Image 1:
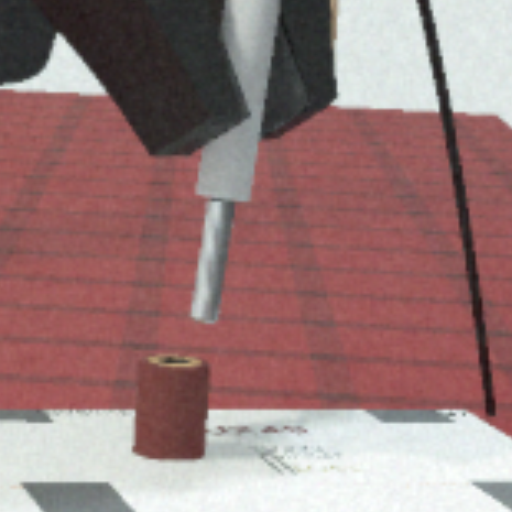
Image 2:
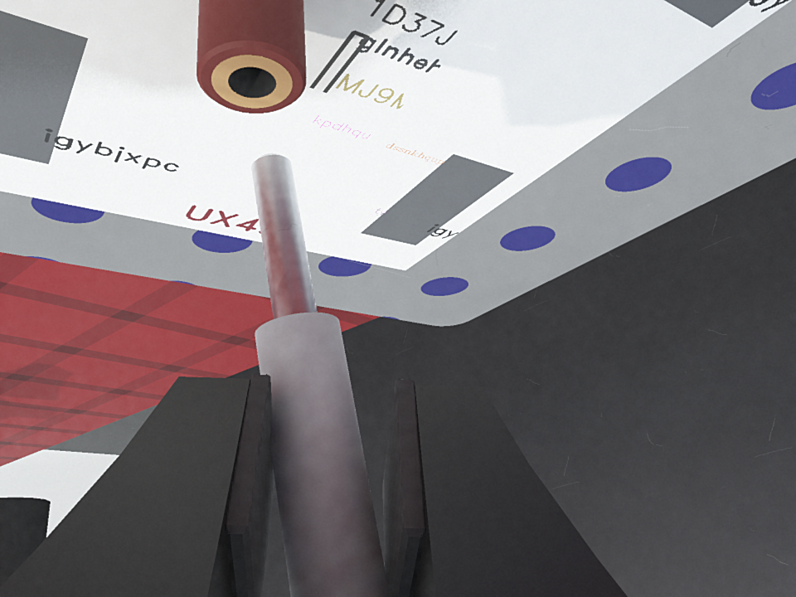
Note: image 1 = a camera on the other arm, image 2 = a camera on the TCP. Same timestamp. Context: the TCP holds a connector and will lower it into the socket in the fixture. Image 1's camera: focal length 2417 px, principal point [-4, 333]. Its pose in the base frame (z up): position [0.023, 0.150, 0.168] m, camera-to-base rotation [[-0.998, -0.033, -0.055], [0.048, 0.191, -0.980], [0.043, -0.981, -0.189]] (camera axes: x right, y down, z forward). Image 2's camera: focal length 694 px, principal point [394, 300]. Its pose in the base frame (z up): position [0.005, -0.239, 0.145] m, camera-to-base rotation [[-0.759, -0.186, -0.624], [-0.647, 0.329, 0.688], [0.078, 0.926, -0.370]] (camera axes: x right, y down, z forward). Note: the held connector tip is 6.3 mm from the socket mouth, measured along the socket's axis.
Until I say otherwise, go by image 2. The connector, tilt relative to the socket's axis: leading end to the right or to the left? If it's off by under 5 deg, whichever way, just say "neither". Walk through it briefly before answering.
Leading end at [270, 161]
30 mm back along its center line: [318, 460]
If it were straight, that would be at [274, 465]
The difference has a component of 44.0 px to the right
At about 11.99 px/mm, that's 44.0 / 11.99 = 3.7 mm
Its back end leans asin(3.7 / 30) = 7° that way, so its leading end points to the left
So: Left

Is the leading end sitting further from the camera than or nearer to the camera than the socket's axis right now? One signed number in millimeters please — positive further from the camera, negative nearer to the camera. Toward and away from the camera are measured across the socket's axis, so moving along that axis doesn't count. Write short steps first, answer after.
Image 2: leading end at [270, 161], socket at [252, 82]
Image 1: leading end at [203, 322], socket at [174, 361]
Let g be the gap along the axis, d the offset away from image 2's camera, and s the offset to the right in image 2
s ≈ 1.7 mm
In image 2 it looks 7.4 mm out along the axis: 0.77 g + 0.63 d - 0.01 s = 7.4
In image 1 it looks 5.8 mm out along the axis: 0.98 g - 0.15 d + 0.12 s = 5.8
Solving: g = 6.3 mm, d = 4.0 mm
So: +4.0

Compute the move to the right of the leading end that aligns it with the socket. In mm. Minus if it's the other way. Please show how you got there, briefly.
Leading end at [270, 161], socket at [252, 82]
Gap along the axis ≈ 6.3 mm
Pushed straight in, it lands at [269, 109]
Its miss has a component of 17.4 px to the right
Scale that way ≈ 10.16 px/mm
Offset = 17.4 / 10.16 = 1.7 mm
So: -1.7

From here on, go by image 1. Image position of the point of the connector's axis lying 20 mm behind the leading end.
[224, 183]

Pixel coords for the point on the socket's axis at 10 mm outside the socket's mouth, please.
[178, 292]

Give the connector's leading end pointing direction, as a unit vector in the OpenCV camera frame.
[-0.14, 0.98, 0.11]

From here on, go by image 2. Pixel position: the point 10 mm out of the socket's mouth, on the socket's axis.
[252, 170]

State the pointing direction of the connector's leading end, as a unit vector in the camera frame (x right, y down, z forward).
[-0.20, -0.92, 0.35]

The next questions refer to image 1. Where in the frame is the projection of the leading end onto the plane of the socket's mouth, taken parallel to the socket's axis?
[200, 365]
